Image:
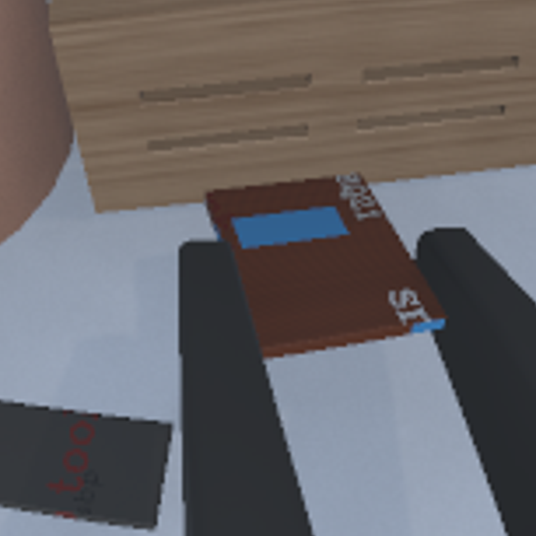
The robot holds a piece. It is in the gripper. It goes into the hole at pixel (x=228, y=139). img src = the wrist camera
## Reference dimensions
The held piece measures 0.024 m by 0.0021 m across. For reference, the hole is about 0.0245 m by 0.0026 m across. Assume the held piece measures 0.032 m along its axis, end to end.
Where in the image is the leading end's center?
(283, 186)

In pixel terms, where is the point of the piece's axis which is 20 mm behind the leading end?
(326, 275)

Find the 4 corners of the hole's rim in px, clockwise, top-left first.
(147, 142), (307, 125), (307, 136), (149, 153)

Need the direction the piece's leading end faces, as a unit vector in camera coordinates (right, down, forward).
[-0.22, -0.54, 0.81]

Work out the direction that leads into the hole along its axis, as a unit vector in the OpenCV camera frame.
[-0.09, -0.75, 0.65]

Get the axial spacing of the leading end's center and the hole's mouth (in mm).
9.2

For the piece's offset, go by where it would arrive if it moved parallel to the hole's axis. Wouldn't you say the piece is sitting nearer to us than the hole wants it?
No

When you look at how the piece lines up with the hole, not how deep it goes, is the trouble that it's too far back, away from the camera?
Yes

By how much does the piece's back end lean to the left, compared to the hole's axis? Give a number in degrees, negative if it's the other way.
-9

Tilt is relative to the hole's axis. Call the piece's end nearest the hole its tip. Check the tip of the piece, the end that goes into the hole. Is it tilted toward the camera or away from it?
Away from it

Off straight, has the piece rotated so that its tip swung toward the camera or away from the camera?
Away from the camera

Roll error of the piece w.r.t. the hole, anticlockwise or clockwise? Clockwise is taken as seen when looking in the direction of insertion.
Clockwise
